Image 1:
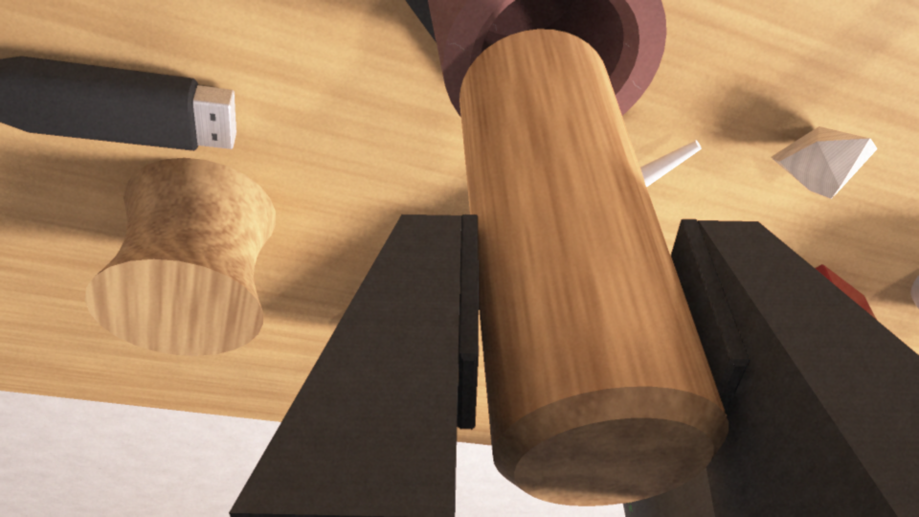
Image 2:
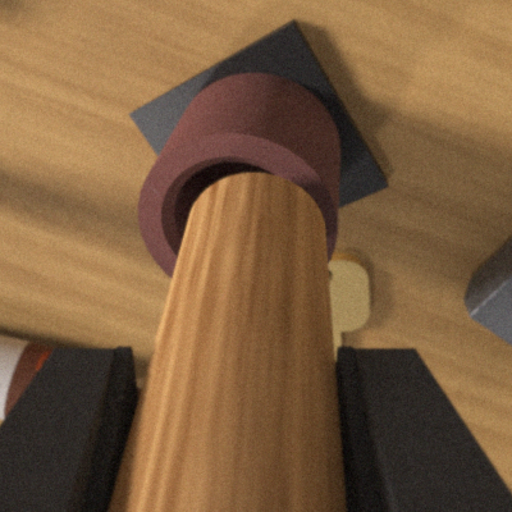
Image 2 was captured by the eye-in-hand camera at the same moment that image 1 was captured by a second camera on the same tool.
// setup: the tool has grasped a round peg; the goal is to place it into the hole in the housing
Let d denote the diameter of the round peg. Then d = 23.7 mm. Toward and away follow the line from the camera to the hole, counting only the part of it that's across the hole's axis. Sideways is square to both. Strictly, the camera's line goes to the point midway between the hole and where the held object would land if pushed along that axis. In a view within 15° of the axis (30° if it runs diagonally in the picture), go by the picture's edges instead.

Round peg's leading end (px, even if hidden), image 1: (532,89)
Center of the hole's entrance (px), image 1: (554,60)
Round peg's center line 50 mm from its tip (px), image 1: (587,347)
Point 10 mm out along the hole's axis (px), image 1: (569,96)
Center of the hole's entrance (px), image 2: (235,225)
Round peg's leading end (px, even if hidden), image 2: (256,227)
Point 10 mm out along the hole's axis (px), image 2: (226,257)
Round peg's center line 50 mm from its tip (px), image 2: (231,488)
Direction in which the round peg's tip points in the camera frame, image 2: [0.07, -0.41, 0.91]
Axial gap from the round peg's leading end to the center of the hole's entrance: 4 mm
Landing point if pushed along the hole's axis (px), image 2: (259,215)
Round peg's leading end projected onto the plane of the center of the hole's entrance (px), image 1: (527,75)

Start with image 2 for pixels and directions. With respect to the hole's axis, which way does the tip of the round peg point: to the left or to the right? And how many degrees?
Left, 4°

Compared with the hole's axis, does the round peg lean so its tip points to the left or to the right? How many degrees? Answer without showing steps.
Left, 4°

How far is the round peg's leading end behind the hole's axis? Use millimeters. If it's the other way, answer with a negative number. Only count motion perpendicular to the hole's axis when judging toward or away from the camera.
-3

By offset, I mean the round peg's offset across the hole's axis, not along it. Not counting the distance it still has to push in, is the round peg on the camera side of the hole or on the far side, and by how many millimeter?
On the camera side, 3 mm.

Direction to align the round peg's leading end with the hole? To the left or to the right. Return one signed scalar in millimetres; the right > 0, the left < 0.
-4

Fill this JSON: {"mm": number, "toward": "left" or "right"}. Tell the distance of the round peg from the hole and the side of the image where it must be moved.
{"mm": 4, "toward": "left"}

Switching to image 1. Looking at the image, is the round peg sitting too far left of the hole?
Yes

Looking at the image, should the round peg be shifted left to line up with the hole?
No
